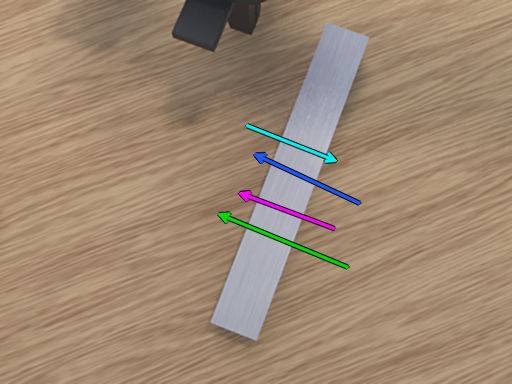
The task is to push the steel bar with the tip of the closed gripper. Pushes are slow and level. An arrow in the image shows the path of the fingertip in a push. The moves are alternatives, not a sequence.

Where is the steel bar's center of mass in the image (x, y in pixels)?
(292, 178)

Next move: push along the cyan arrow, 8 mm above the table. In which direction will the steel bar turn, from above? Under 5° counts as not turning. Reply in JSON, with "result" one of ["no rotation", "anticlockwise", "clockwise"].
{"result": "clockwise"}

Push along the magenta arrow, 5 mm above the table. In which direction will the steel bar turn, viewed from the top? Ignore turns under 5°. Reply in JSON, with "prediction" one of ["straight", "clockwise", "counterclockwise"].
{"prediction": "clockwise"}
